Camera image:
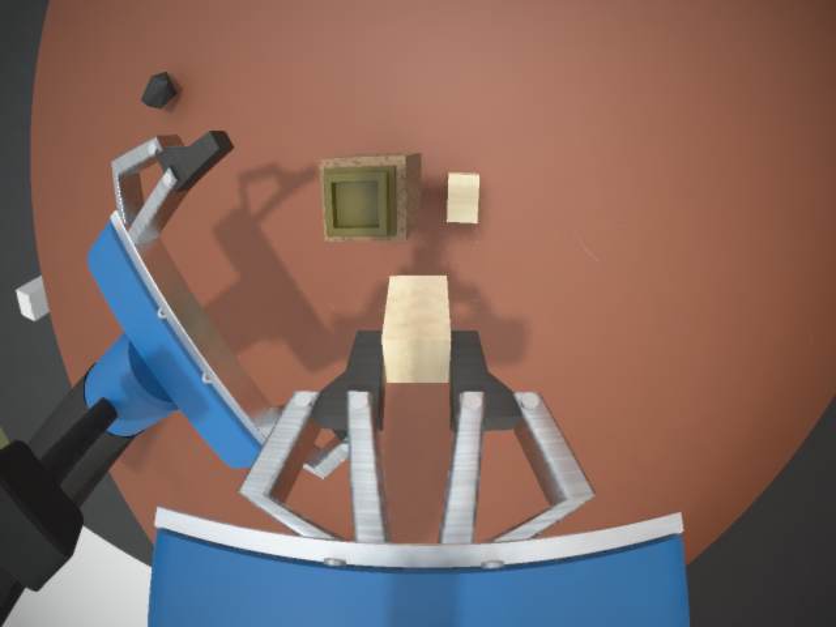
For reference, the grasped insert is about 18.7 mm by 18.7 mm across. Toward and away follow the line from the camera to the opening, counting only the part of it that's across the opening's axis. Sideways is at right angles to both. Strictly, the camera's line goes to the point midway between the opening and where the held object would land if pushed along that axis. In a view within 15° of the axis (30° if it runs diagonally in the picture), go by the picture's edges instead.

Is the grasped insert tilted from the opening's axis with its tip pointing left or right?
Left
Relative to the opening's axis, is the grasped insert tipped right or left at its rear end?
Right
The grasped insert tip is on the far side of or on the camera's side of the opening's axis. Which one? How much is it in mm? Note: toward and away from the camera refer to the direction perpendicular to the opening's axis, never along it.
8 mm to the far side
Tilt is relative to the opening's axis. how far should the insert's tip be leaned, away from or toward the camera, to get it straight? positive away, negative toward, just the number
+10.9°
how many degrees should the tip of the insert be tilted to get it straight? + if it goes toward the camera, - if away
-10.9°
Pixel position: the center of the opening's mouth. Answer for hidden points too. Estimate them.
(354, 205)
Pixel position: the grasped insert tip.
(418, 298)
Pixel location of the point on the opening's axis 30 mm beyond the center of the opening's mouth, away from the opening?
(333, 219)
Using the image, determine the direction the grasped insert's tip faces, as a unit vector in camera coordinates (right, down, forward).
[0.00, -0.66, 0.75]
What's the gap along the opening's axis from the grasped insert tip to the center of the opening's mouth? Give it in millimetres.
29 mm
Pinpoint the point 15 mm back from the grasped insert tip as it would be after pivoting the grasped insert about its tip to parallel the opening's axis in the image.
(414, 317)
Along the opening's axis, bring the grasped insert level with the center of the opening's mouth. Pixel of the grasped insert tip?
(424, 270)
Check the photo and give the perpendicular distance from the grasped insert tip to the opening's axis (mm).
40
